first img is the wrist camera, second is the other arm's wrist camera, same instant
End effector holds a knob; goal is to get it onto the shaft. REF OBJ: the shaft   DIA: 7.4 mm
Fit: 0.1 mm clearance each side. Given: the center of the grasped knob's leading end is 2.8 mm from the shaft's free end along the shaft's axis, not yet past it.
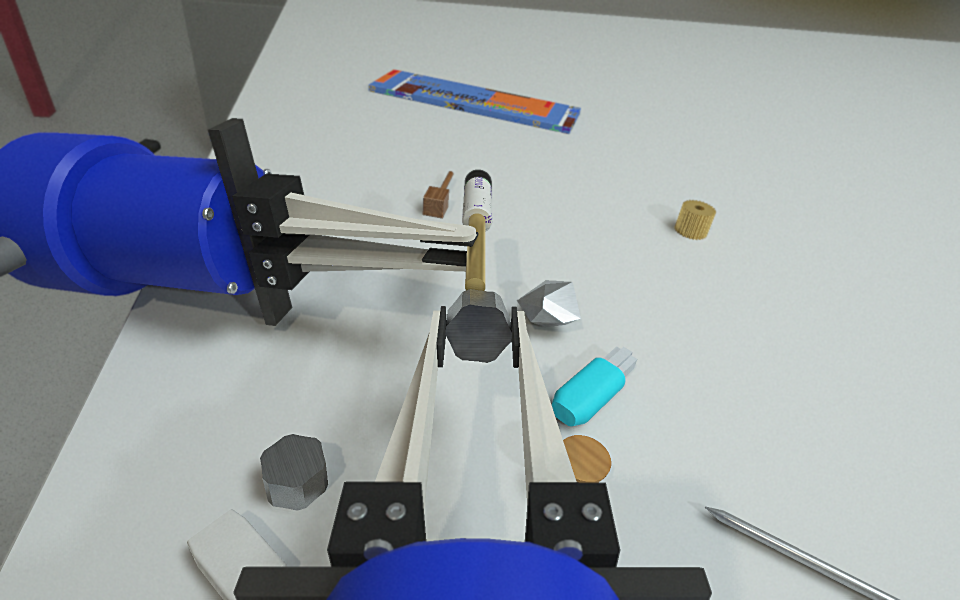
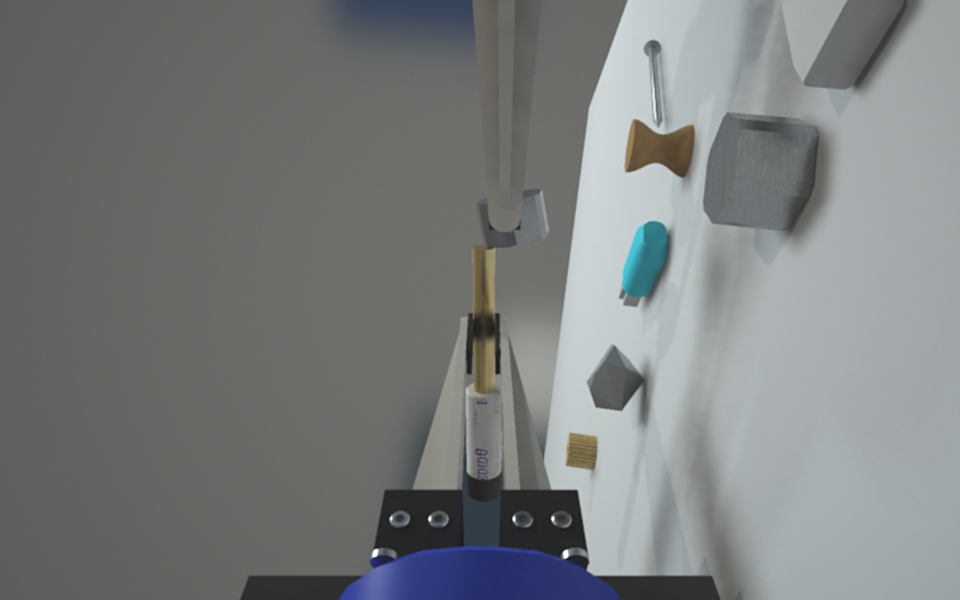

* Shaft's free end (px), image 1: (475, 286)
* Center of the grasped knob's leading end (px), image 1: (478, 316)
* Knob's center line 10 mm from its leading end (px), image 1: (478, 328)
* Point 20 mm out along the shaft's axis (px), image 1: (474, 320)
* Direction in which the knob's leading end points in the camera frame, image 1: [-0.03, -0.37, 0.93]
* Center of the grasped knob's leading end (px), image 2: (516, 238)
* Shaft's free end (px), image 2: (483, 247)
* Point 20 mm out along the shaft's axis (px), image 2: (483, 187)
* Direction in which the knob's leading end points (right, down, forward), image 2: [0.19, 0.94, 0.28]
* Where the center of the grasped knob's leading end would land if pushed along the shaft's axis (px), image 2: (516, 246)
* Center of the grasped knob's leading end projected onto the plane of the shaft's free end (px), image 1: (478, 312)

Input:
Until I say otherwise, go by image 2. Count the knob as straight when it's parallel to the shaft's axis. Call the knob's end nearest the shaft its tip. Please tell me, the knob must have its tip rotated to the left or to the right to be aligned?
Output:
To the left.

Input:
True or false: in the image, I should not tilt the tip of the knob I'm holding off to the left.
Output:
False

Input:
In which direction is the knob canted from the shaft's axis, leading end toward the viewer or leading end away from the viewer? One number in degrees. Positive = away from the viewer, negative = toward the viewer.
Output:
-1

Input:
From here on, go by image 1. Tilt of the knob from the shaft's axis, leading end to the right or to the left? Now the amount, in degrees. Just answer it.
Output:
Left, 1 degree

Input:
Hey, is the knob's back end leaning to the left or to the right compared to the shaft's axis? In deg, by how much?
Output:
Right, 1 degree
